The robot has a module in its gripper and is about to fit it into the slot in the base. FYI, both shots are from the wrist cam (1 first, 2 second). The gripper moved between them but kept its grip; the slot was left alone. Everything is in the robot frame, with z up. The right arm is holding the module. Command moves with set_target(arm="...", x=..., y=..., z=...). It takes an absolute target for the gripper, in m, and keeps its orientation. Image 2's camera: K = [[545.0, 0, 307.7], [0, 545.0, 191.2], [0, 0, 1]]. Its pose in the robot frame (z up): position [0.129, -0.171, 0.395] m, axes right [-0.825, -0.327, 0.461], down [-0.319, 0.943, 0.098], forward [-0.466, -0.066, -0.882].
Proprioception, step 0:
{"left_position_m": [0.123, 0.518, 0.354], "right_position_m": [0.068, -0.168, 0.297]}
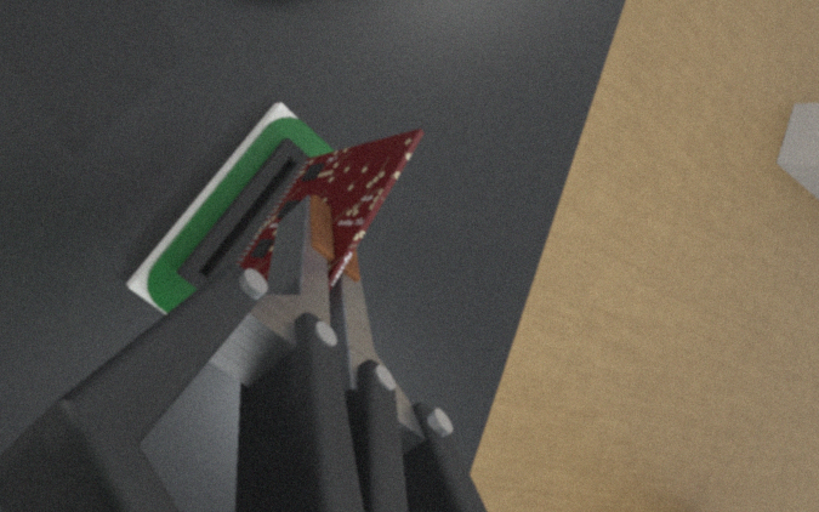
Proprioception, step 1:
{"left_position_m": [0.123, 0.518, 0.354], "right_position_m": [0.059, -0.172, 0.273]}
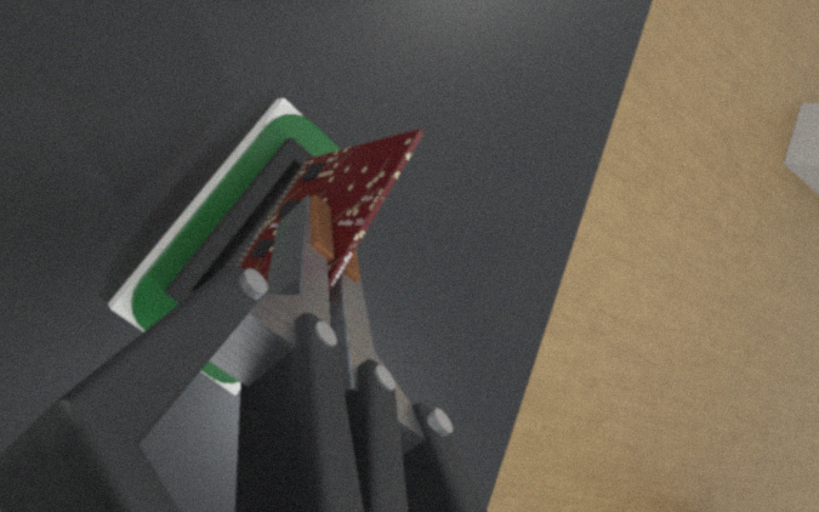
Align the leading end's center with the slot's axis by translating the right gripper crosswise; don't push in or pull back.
set_target(arm="right", x=0.059, y=-0.171, z=0.273)
